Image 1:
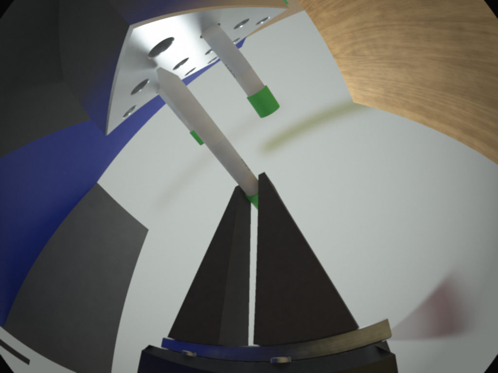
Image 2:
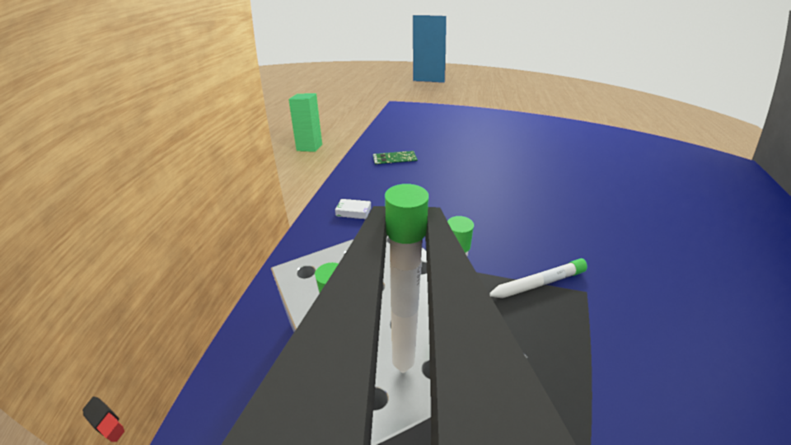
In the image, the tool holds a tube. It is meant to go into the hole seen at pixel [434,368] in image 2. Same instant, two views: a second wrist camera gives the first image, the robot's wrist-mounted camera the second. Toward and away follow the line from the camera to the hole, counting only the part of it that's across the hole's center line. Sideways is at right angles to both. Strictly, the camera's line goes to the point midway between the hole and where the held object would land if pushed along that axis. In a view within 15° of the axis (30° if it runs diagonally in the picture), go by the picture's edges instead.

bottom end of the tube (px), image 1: (158, 68)
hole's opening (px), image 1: (140, 87)
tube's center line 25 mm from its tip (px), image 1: (185, 103)
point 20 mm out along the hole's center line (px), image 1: (160, 112)
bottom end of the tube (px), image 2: (403, 370)
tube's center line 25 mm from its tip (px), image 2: (403, 344)
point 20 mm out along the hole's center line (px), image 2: (437, 348)
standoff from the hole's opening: 1.2 mm
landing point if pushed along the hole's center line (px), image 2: (403, 371)
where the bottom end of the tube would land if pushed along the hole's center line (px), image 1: (157, 67)

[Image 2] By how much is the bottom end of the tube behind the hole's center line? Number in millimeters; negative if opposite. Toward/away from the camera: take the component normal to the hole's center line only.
-2.6

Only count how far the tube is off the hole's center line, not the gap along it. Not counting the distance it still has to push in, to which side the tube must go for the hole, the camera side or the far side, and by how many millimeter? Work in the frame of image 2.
To the far side, 2.6 mm.

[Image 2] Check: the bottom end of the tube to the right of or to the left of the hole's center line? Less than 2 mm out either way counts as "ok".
left

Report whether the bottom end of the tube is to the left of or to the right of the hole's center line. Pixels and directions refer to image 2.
left

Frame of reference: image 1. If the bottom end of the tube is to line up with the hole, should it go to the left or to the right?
left

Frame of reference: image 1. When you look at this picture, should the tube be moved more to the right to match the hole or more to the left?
left

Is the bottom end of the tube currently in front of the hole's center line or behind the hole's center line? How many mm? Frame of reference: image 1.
8.8 mm in front

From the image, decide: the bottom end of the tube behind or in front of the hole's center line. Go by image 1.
in front
